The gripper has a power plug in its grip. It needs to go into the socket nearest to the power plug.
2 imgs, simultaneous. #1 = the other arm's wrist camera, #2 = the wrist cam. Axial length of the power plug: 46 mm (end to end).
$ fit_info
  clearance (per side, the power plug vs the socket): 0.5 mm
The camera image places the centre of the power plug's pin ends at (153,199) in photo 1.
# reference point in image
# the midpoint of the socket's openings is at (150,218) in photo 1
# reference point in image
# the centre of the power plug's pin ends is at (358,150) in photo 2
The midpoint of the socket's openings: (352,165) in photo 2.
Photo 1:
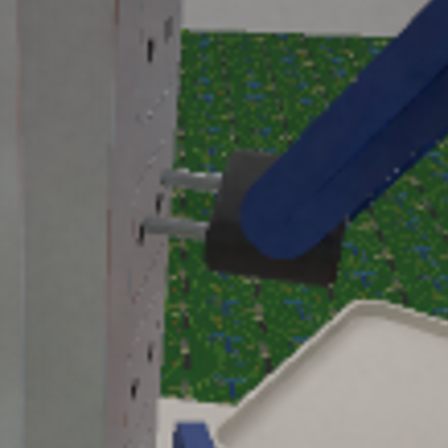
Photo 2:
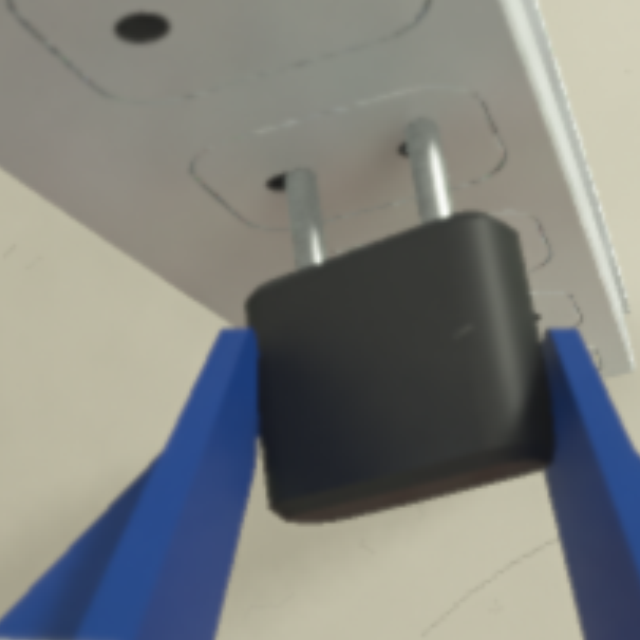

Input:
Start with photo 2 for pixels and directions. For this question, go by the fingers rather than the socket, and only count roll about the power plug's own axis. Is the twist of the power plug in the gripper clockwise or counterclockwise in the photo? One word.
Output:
counterclockwise

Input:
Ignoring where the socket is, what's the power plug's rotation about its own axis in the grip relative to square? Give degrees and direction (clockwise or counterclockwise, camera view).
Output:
30° counterclockwise

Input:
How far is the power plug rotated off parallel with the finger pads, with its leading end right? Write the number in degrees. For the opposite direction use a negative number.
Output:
-9

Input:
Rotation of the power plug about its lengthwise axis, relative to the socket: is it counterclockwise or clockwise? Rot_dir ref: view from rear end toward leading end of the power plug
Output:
counterclockwise

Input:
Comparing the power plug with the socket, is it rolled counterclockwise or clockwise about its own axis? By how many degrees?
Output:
counterclockwise, 15°

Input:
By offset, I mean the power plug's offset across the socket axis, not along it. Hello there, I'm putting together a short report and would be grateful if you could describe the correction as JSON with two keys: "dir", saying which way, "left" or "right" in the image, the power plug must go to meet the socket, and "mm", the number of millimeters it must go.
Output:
{"dir": "left", "mm": 1.1}

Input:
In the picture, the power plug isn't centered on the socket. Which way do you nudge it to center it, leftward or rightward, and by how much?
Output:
Leftward, 1.1 mm

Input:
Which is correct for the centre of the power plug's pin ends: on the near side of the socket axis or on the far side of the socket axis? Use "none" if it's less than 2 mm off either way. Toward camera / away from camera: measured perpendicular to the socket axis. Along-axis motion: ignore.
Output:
near side

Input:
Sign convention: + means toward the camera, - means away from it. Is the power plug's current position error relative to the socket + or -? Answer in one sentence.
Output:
The error is +.
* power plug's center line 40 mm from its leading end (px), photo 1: (319,220)
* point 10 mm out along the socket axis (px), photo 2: (363,232)
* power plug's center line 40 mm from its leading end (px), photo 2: (405,447)
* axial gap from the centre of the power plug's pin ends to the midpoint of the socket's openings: 0.2 mm
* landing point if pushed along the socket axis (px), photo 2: (358,149)
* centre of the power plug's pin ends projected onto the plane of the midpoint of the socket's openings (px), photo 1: (153,199)
